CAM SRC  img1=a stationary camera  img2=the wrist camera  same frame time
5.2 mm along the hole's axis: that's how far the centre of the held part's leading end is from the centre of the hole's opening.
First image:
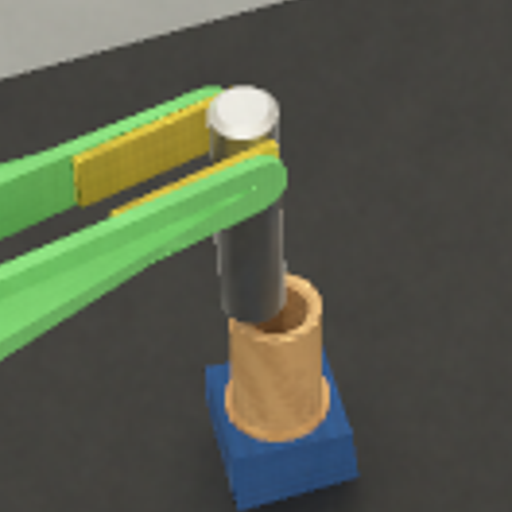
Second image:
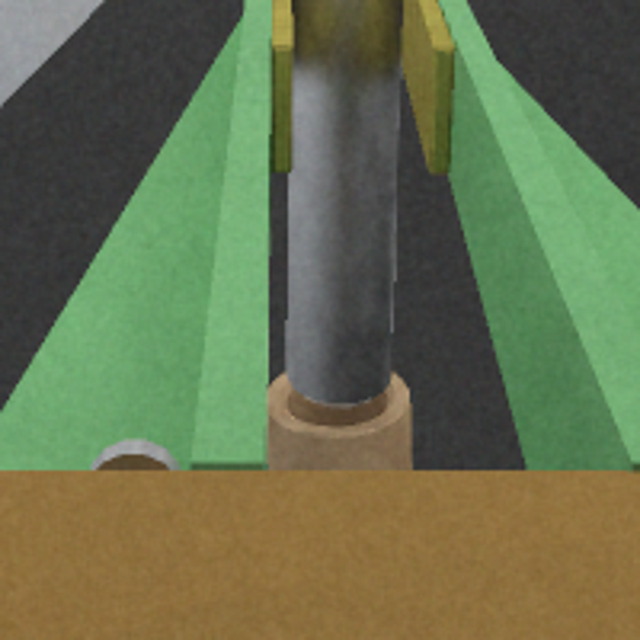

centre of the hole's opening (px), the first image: (275, 306)
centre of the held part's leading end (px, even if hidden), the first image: (253, 302)
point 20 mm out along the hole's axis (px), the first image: (274, 251)
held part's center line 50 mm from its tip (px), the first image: (246, 170)
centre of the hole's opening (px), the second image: (337, 394)
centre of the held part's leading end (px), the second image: (338, 385)
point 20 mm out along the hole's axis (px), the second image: (332, 277)
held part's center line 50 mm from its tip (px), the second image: (344, 74)
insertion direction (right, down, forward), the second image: [0.05, 0.97, 0.23]
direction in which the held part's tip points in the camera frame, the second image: [-0.01, 0.96, 0.27]
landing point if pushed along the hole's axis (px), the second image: (340, 416)
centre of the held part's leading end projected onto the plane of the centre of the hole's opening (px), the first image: (253, 317)
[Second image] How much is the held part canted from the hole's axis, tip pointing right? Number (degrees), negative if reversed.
-3
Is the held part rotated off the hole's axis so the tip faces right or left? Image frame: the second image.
left
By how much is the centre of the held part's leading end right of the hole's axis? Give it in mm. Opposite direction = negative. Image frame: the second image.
0.3
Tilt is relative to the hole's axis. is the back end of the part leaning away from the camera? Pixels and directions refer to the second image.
no
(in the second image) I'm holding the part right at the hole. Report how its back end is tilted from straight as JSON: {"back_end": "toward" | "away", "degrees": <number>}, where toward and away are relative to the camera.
{"back_end": "toward", "degrees": 2}
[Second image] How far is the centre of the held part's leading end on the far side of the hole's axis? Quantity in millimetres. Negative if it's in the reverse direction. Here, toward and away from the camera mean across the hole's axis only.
-6.3
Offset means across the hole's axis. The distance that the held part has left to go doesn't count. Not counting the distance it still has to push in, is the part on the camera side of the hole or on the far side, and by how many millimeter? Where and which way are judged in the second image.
On the camera side, 6.3 mm.
